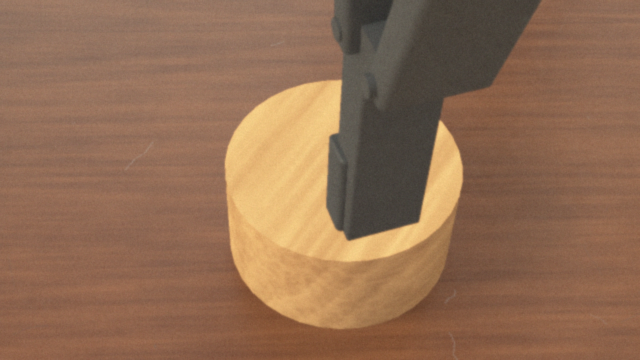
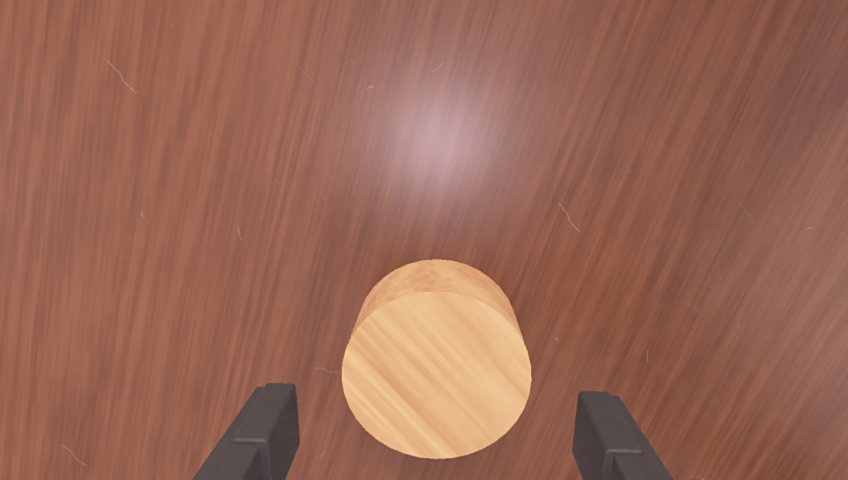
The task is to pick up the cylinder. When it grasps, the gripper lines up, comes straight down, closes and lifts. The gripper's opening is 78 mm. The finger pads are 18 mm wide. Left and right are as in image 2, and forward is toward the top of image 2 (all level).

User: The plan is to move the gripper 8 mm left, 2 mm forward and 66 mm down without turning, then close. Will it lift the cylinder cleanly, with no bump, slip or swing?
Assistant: No.

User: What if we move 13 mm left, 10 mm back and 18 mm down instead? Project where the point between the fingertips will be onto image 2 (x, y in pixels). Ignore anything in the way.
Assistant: (396, 411)

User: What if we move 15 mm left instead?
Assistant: (381, 417)

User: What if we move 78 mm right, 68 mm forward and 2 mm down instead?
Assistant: (757, 181)

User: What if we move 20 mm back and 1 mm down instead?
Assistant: (435, 473)

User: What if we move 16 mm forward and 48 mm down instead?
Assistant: (437, 297)

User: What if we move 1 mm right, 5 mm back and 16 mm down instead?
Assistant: (440, 401)

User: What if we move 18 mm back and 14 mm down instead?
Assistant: (435, 441)

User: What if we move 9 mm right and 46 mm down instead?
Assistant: (462, 341)
